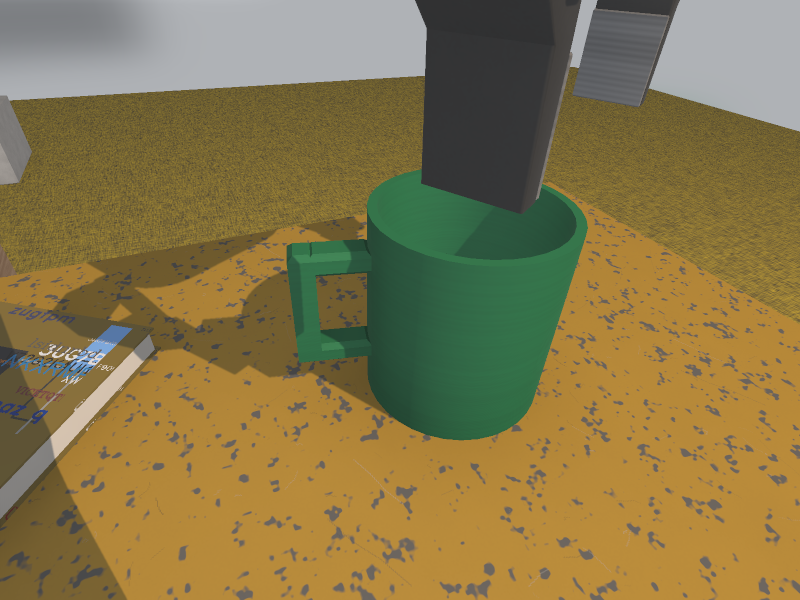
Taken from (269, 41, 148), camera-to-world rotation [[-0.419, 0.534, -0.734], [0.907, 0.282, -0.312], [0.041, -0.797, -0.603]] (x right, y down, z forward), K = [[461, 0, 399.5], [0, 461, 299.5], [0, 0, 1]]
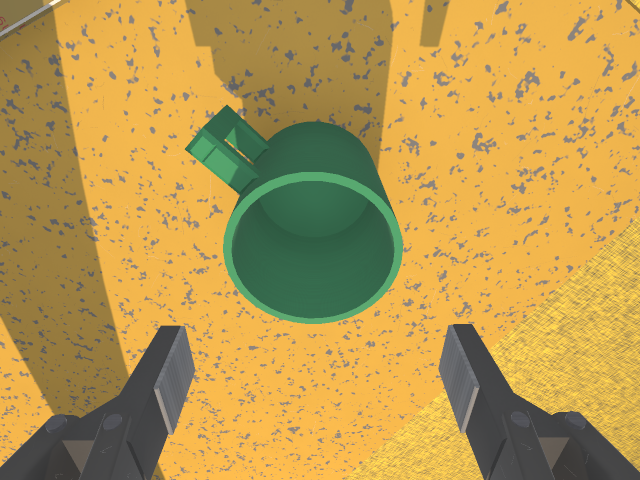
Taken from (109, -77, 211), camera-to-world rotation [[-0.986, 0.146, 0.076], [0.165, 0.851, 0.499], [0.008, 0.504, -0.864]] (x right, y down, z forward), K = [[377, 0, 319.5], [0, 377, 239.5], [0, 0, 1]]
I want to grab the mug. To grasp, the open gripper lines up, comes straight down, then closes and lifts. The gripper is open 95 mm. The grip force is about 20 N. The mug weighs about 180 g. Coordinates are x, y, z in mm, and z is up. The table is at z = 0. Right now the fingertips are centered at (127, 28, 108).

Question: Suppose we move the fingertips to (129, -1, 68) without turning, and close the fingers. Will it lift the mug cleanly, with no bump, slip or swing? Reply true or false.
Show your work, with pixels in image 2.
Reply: Open fingertips: (190, 231) and (411, 230)
Their height above the table: 68 mm
Way in: clear.
The fingers overlap it by 11 mm from their tips.
Width at the pads: 73 mm
Once gripped, the pads press on it head-on.
Weight: about 180 g
Center of mass: (305, 201), 6 mm horizontally from the middle of where it's gripped
The pads can hold that.
Answer: true

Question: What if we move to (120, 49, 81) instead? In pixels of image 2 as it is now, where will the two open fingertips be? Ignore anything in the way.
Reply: (236, 333) and (440, 332)

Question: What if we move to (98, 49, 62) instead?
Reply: (285, 301) and (473, 300)
